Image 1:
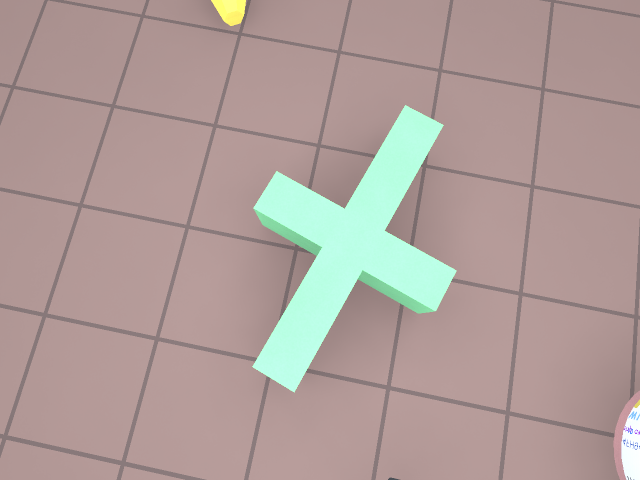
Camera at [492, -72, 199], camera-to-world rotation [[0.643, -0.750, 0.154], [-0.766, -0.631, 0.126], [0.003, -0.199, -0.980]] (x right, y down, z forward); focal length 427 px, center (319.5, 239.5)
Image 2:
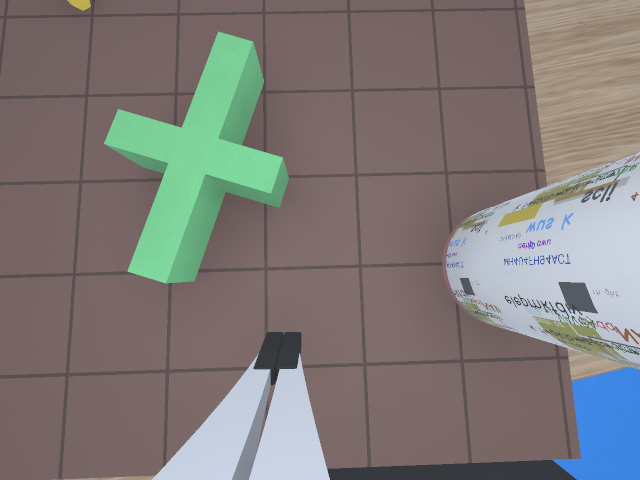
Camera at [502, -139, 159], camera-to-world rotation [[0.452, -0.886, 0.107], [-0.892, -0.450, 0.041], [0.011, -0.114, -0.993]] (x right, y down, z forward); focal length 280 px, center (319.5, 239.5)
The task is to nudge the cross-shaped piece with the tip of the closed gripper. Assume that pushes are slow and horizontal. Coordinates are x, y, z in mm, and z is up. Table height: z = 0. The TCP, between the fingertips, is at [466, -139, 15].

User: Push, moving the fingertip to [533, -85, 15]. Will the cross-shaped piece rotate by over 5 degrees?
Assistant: Yes
